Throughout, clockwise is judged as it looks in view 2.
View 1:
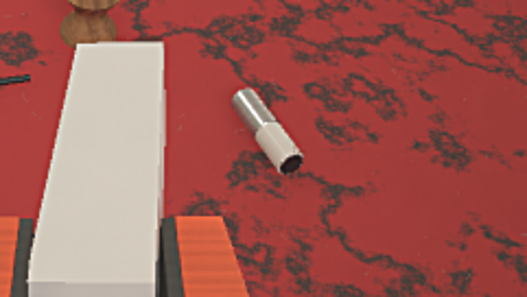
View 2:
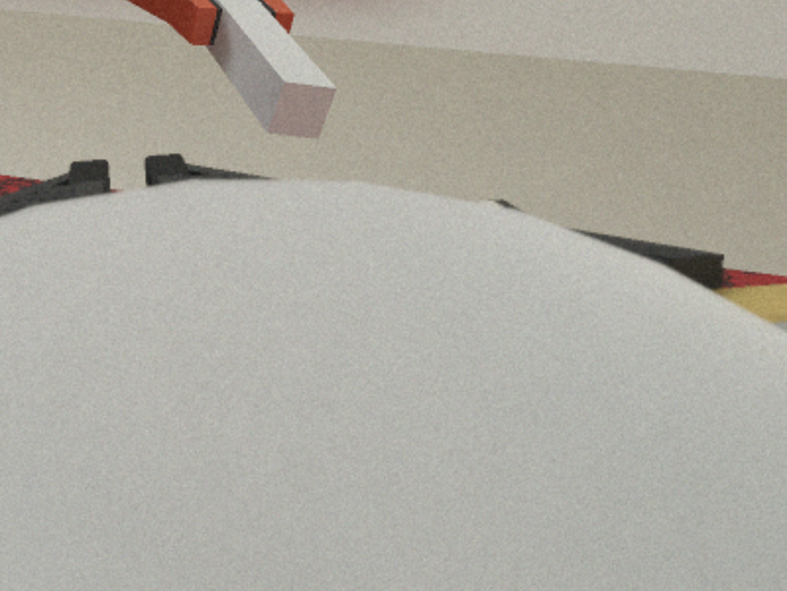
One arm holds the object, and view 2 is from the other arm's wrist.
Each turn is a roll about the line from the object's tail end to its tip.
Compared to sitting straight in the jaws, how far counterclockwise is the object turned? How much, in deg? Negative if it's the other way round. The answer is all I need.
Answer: -3
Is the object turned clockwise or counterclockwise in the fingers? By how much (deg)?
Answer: clockwise, 3 deg
